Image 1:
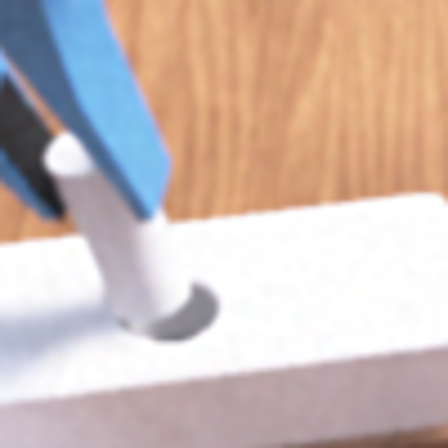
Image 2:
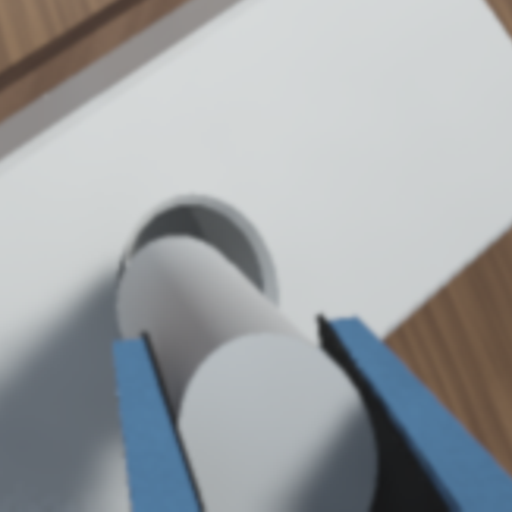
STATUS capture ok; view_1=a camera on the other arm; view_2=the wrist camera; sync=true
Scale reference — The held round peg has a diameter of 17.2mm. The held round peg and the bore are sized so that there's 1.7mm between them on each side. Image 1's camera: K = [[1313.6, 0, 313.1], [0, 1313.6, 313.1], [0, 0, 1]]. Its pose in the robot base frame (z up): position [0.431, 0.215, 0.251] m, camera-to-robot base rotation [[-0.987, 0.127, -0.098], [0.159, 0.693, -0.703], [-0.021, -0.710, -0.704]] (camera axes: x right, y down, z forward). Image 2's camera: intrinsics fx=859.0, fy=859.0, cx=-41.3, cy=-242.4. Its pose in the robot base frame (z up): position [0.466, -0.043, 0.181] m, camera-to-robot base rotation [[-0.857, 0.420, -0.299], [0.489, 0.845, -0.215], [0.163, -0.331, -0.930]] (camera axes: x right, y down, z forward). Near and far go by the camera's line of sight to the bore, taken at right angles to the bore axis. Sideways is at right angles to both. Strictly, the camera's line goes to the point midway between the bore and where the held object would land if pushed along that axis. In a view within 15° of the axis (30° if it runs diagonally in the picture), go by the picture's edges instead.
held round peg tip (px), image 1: (150, 295)
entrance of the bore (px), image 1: (172, 307)
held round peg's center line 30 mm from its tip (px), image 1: (105, 185)
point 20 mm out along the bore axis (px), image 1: (162, 237)
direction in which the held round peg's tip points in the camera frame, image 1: [0.22, 0.72, 0.66]
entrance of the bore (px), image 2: (199, 288)
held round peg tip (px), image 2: (182, 309)
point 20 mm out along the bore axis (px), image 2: (272, 330)
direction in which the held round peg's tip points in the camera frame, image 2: [0.04, 0.31, 0.95]
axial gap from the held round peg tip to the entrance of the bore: 3.5 mm
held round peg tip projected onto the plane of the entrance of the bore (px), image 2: (171, 302)
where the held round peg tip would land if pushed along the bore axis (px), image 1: (152, 307)
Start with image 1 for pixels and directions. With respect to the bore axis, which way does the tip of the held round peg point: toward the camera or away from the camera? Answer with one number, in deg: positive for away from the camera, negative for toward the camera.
-4
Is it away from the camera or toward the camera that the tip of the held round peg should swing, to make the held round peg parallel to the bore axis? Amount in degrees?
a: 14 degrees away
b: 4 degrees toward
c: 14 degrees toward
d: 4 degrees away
d
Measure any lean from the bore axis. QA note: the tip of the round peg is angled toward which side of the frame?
Right
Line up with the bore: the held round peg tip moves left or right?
right
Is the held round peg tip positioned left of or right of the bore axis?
left
